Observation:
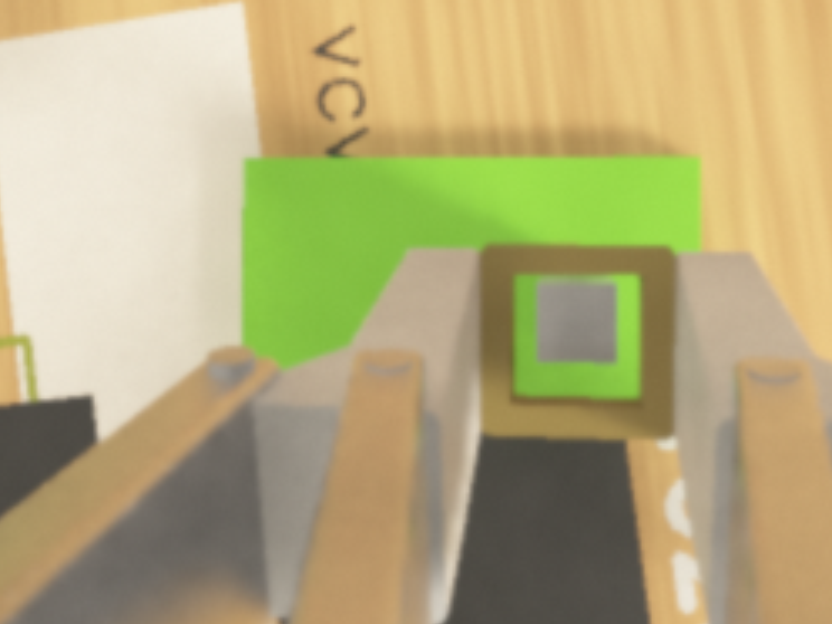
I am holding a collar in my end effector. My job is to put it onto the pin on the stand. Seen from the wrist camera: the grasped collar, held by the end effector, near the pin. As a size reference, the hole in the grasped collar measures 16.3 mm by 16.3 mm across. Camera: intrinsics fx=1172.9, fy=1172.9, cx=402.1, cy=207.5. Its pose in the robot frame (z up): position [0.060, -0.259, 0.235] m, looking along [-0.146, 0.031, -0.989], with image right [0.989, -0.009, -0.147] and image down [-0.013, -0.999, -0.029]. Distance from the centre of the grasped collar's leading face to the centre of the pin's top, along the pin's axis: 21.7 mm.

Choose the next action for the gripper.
It's lined up and straight, so slide it straight on.
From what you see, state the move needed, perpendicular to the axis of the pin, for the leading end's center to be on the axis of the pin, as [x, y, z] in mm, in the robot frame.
[0.0, 0.1, 0.0]
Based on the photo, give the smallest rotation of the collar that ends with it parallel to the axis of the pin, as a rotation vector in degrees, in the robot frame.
[0, 0, 0]
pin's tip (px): [576, 323]
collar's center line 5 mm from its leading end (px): [576, 337]
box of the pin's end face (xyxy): [536, 283, 616, 363]
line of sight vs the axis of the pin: 3.9°
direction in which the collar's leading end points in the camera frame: [0.15, 0.03, 0.99]
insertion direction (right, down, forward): [0.15, 0.03, 0.99]
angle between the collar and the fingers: 18.3°
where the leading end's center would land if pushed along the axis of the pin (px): [576, 323]
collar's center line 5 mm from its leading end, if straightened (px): [576, 337]
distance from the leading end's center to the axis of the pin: 0.0 cm
